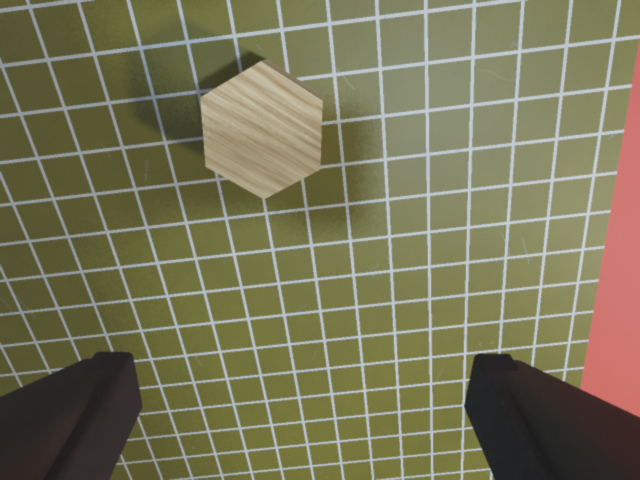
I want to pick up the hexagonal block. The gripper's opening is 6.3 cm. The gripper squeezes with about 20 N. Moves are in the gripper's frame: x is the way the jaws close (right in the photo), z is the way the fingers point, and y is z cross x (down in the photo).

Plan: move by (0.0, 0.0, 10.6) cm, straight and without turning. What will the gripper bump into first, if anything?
The table
